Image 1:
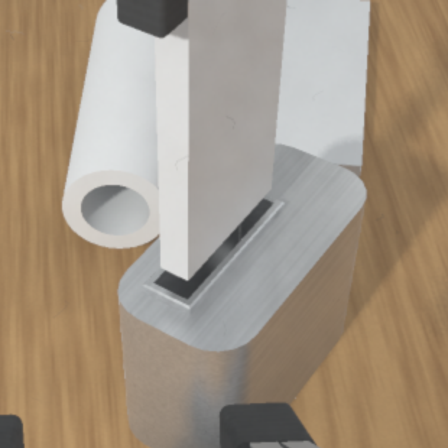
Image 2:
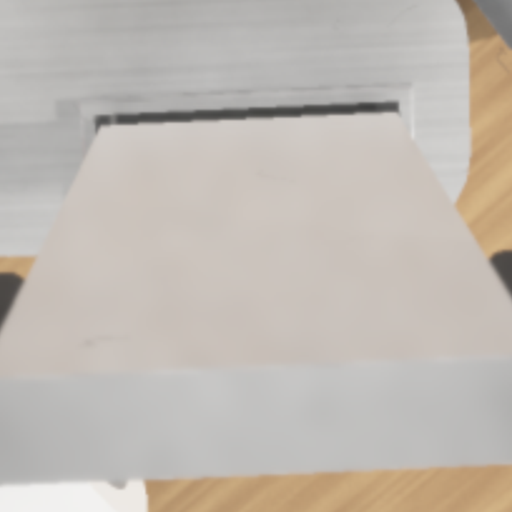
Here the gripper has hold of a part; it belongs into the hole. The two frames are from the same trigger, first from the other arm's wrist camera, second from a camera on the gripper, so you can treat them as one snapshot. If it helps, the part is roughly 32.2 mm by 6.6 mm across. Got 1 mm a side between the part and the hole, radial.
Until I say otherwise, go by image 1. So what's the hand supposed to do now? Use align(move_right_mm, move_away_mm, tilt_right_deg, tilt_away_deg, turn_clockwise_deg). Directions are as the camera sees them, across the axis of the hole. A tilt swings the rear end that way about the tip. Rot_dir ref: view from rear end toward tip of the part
align(-0.4, 0.4, 0, 0, 0)
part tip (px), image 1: (217, 227)
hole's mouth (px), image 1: (215, 241)
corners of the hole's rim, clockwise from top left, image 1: (241, 188), (274, 202), (187, 299), (153, 282)
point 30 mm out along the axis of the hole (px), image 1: (218, 130)
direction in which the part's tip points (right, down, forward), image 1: [0.06, 0.63, 0.77]
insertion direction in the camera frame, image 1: [0.06, 0.63, 0.77]
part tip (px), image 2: (250, 148)
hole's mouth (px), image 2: (248, 145)
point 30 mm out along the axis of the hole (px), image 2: (250, 206)
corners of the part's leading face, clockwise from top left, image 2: (100, 125), (396, 112), (398, 171), (104, 184)
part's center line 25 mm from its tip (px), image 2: (252, 199)
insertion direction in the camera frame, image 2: [0.00, -0.21, 0.98]
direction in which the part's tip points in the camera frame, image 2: [0.00, -0.20, 0.98]
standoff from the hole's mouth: 5 mm
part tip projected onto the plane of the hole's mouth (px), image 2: (249, 140)
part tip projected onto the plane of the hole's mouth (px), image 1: (217, 243)
